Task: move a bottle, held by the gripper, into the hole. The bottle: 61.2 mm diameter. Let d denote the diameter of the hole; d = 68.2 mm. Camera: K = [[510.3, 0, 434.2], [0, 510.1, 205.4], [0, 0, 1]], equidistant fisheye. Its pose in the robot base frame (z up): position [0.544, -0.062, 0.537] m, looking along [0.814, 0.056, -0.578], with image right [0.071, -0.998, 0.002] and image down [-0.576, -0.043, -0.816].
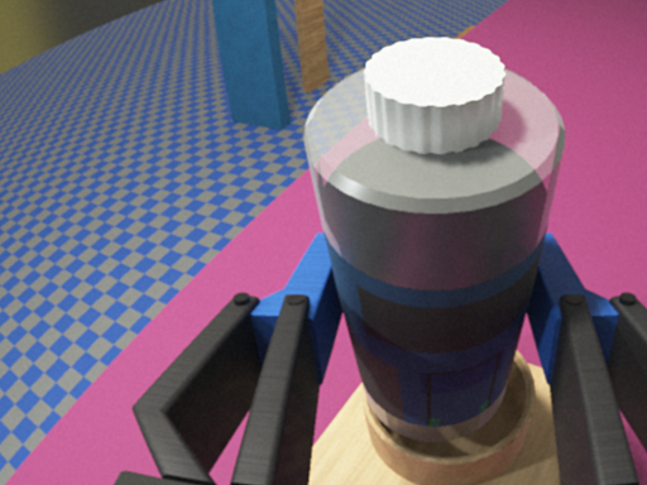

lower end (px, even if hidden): (434, 377)
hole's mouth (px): (448, 386)
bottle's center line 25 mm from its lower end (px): (434, 349)
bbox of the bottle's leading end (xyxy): [368, 321, 501, 438]
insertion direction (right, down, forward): [0.00, 0.82, 0.58]
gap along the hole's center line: 4.8 mm
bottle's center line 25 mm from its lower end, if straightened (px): (434, 340)
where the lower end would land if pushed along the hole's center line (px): (434, 383)
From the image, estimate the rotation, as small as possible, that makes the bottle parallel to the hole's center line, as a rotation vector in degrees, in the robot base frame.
[-1, 9, 0]
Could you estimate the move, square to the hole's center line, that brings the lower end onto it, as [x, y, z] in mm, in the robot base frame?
[-1.1, -6.2, 0.0]
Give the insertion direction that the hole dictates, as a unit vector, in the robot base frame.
[0.00, 0.00, -1.00]
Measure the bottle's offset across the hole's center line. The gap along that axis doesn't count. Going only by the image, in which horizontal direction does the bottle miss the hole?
Leftward
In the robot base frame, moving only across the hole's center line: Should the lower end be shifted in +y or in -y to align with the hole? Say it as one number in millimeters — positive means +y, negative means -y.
-6.2
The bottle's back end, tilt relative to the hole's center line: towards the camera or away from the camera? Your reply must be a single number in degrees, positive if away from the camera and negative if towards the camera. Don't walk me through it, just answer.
-9
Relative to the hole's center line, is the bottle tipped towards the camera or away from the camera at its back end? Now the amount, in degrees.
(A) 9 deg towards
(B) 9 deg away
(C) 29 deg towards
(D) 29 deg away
A
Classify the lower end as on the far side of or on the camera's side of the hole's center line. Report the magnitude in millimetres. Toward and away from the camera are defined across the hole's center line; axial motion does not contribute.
1.4 mm to the far side
